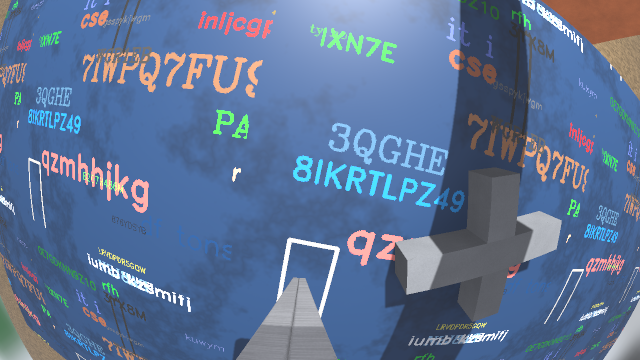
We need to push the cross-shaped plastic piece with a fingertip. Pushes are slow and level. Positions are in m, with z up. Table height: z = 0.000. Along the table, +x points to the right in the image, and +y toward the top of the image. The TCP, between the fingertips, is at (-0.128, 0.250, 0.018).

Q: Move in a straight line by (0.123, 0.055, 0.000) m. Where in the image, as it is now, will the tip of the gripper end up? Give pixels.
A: (525, 179)

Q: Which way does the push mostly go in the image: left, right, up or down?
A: right

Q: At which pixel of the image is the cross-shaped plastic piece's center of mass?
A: (488, 248)

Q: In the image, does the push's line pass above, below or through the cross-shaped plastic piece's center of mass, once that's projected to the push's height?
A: Above it

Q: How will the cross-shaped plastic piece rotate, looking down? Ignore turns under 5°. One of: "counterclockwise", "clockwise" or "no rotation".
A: clockwise
